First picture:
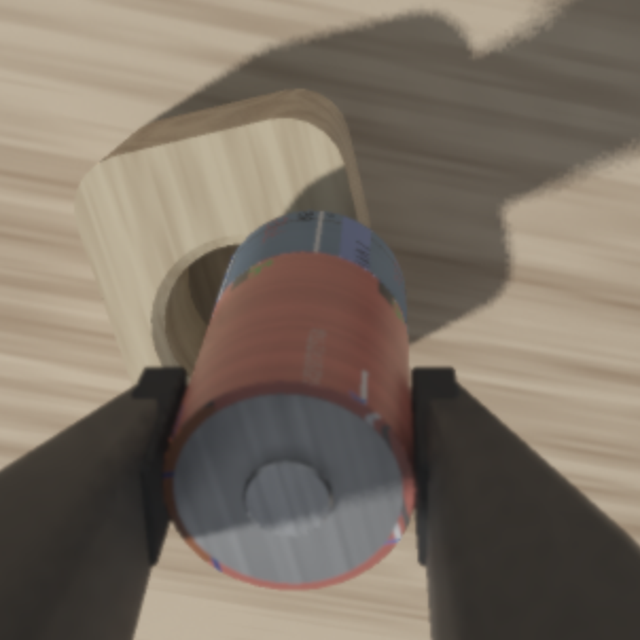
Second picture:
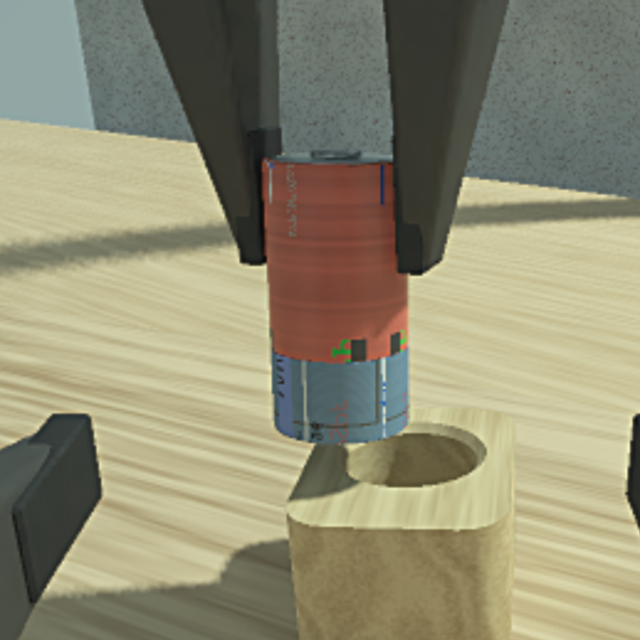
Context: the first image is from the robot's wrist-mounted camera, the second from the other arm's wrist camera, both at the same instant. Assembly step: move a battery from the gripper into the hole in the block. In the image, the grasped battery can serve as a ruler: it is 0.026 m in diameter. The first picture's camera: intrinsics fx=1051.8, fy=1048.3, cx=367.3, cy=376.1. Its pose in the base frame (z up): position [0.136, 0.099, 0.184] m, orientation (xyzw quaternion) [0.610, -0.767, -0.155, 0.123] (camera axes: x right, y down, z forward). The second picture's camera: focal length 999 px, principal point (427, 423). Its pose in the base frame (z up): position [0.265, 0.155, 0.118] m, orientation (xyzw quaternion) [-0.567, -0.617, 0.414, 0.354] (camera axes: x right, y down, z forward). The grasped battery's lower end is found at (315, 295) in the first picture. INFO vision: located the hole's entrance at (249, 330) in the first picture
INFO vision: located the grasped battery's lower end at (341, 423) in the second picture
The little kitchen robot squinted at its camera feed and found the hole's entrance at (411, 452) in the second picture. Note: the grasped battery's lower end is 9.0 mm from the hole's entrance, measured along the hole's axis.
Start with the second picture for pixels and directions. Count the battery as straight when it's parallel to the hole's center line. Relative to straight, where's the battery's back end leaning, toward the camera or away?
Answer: It's leaning away from the camera.
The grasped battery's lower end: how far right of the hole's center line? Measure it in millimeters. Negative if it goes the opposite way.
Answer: -13.4
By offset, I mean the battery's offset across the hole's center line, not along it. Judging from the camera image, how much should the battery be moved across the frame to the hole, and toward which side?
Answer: 13.4 mm toward the right
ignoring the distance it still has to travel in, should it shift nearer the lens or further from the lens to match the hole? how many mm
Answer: further from the lens, 3.7 mm
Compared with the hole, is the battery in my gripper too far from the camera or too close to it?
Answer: It's too close to the camera.
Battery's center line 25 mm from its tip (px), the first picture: (304, 377)
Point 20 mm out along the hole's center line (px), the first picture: (234, 380)
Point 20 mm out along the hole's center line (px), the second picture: (406, 359)
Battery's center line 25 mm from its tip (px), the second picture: (338, 296)
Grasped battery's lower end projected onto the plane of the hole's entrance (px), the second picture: (344, 464)
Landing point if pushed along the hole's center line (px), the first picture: (318, 276)
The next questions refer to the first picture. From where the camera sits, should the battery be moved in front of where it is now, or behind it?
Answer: behind
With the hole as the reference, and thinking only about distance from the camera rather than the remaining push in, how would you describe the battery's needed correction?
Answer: Further from the camera
